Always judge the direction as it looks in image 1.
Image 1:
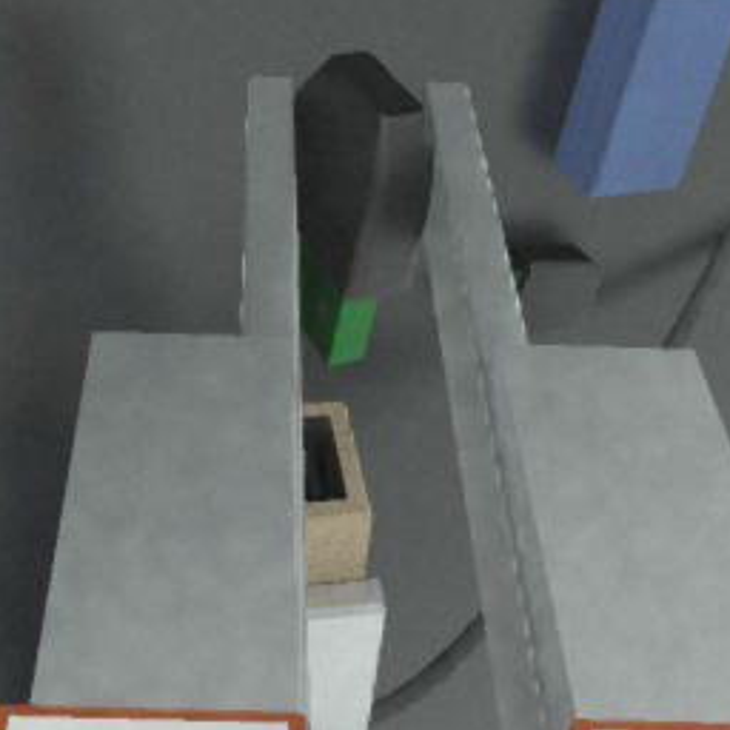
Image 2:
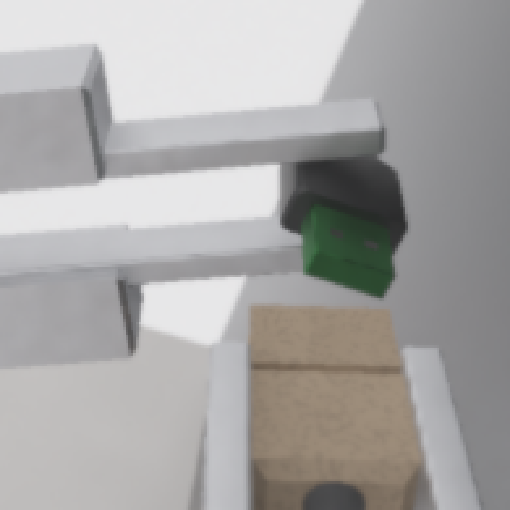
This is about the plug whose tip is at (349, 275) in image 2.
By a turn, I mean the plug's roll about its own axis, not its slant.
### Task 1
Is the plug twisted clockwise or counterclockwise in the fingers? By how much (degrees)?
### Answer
27° counterclockwise
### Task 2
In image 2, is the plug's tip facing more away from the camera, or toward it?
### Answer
Toward
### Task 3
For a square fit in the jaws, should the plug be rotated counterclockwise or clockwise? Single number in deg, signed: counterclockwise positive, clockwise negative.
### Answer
-27
